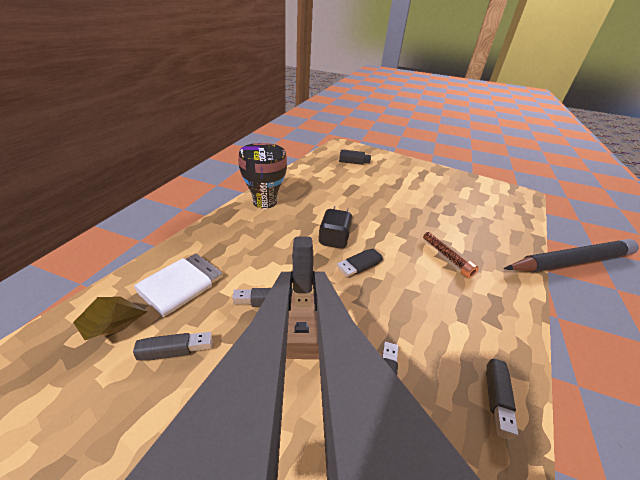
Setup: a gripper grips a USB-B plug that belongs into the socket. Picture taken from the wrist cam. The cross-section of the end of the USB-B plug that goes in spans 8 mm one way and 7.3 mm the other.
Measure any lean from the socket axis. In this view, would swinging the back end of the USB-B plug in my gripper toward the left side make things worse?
Yes
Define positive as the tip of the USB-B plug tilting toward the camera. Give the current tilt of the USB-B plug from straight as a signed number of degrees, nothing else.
4.7
